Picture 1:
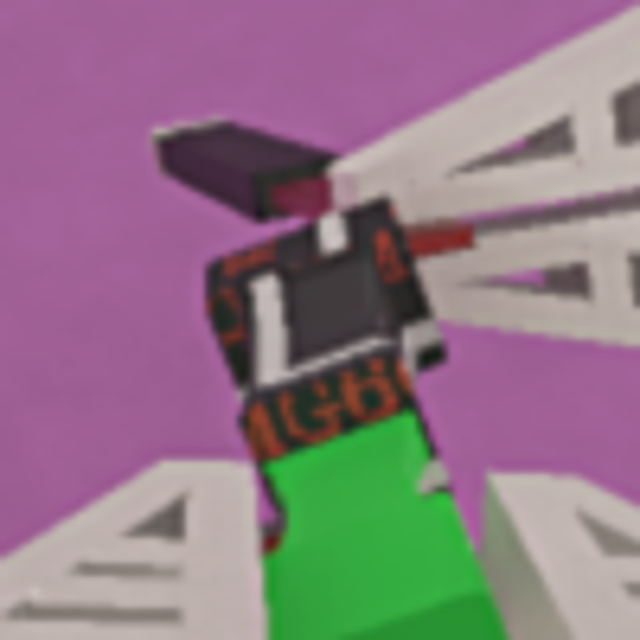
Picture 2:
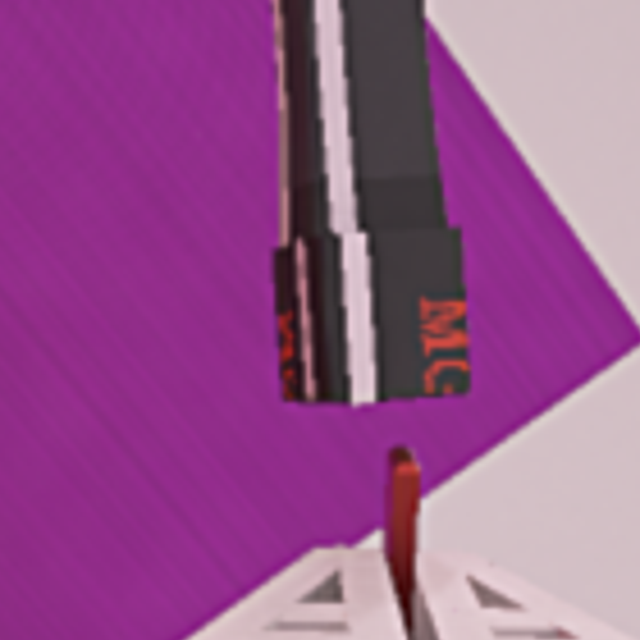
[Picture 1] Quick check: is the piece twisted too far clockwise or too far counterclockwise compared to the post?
counterclockwise
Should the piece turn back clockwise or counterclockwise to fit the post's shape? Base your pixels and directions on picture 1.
clockwise
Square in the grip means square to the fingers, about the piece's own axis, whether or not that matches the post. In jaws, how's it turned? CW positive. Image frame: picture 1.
-23°
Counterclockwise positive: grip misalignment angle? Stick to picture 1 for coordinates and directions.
+23°
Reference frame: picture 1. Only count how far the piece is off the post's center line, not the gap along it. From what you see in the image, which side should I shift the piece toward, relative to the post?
The right
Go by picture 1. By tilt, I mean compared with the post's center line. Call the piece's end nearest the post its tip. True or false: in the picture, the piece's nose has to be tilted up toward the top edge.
False
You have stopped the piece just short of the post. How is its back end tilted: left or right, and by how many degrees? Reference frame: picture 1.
Left, 9°
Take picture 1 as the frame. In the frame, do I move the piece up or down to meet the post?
up
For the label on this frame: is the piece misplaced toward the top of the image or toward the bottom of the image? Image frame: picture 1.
Bottom
